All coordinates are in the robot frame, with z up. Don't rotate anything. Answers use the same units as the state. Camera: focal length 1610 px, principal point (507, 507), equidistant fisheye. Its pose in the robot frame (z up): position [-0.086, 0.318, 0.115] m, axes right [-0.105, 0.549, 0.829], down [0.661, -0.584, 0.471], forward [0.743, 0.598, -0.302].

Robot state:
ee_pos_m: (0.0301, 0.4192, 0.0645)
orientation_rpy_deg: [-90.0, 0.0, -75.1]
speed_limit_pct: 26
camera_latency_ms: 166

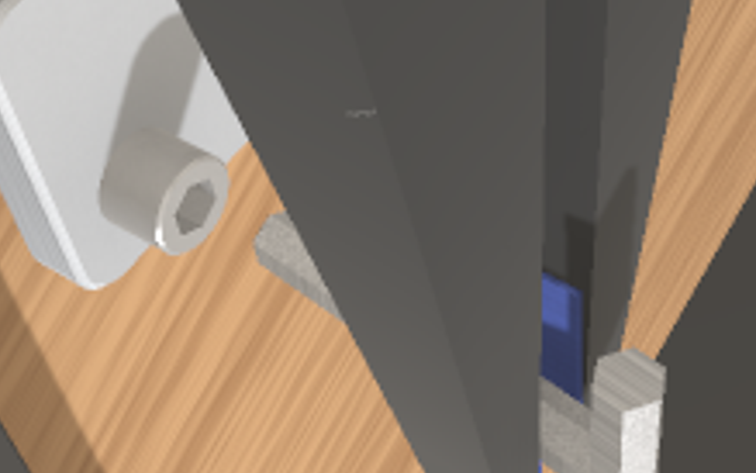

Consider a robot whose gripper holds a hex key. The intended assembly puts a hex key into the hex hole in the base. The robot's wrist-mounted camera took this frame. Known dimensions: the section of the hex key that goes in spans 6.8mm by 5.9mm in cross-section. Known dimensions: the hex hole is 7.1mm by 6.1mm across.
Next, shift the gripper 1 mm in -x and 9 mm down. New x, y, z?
(0.0291, 0.4192, 0.0555)

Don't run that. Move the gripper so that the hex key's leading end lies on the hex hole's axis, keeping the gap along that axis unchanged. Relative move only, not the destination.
(0.0025, 0.0007, 0.0000)
